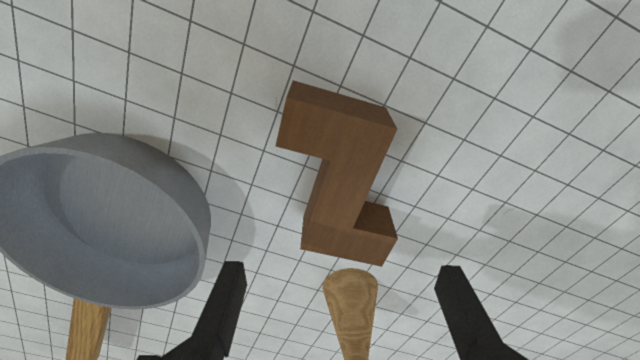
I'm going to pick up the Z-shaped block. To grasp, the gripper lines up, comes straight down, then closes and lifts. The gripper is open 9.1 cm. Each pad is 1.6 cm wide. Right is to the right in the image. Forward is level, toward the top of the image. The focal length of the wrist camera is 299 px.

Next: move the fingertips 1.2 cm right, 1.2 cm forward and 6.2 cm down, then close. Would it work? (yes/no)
yes

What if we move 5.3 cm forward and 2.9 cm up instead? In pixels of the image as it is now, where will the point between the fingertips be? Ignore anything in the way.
(352, 231)

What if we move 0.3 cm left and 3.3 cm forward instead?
(336, 221)

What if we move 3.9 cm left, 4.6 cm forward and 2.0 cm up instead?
(235, 227)

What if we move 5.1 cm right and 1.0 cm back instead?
(444, 290)

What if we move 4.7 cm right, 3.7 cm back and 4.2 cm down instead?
(407, 262)

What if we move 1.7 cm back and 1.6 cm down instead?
(338, 272)

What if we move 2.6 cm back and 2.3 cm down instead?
(337, 272)

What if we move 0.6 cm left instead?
(329, 275)
